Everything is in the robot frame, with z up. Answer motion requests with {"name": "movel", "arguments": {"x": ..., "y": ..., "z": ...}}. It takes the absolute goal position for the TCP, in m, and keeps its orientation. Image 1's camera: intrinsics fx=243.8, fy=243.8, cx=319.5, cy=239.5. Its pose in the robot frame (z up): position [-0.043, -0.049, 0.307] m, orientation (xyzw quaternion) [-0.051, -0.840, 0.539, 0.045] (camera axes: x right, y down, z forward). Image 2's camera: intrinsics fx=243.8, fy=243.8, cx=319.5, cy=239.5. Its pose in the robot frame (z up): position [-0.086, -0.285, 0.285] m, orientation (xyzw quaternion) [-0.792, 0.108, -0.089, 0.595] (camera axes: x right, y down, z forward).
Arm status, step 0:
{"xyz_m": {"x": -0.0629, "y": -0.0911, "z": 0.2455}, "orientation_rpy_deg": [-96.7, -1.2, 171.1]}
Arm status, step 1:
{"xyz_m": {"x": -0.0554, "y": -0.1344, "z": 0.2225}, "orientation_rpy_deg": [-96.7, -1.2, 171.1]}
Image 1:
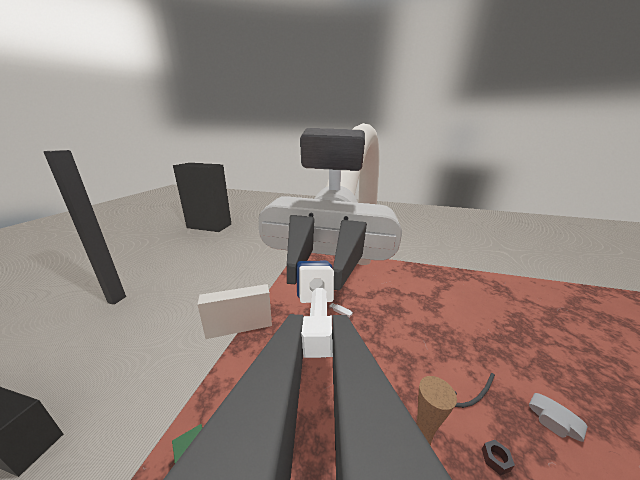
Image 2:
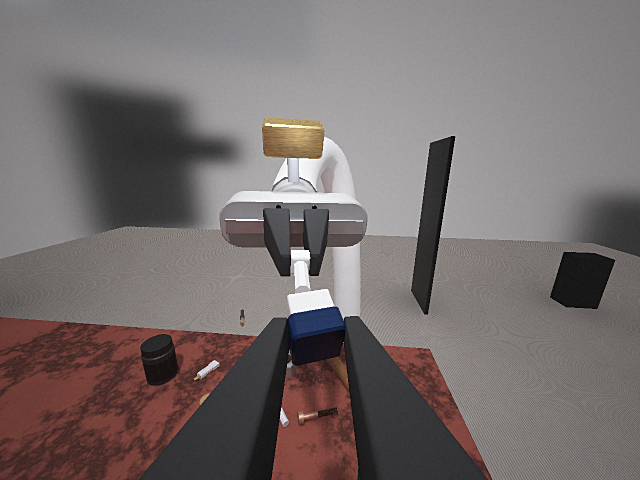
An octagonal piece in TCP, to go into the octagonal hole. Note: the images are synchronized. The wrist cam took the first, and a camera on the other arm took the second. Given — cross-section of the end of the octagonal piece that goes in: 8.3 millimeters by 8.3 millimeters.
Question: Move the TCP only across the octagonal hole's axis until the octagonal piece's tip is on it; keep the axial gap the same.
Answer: {"name": "movel", "arguments": {"x": -0.0553, "y": -0.1350, "z": 0.2241}}

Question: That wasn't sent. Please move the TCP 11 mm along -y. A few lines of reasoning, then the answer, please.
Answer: Now at {"x": -0.0554, "y": -0.1344, "z": 0.2225}
Move by {"x": 0.0000, "y": -0.0110, "z": 0.0000}
x: -0.0554 + 0.0000 = -0.0554
y: -0.1344 - 0.0110 = -0.1454
z: 0.2225 + 0.0000 = 0.2225
=> {"name": "movel", "arguments": {"x": -0.0554, "y": -0.1454, "z": 0.2225}}
